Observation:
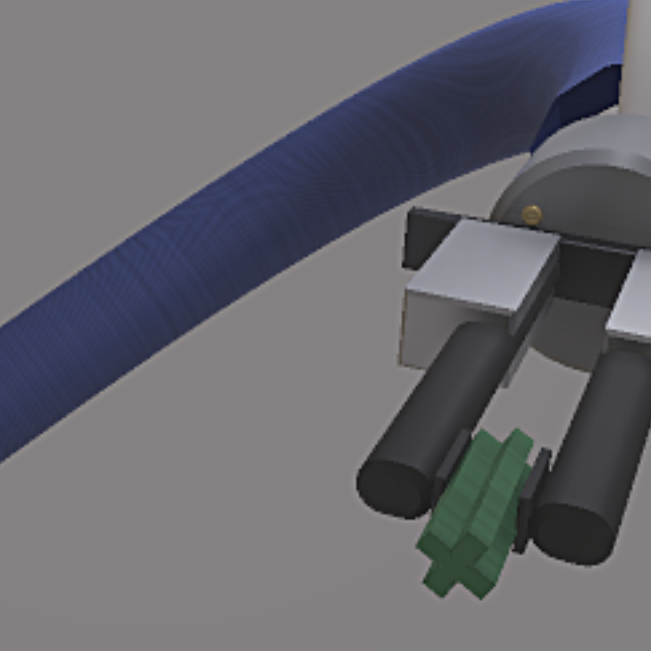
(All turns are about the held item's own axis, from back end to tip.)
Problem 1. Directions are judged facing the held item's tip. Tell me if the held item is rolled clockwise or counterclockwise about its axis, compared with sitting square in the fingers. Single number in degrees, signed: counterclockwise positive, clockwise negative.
-30
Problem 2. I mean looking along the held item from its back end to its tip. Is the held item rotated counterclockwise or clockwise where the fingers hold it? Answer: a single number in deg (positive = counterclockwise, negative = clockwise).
30
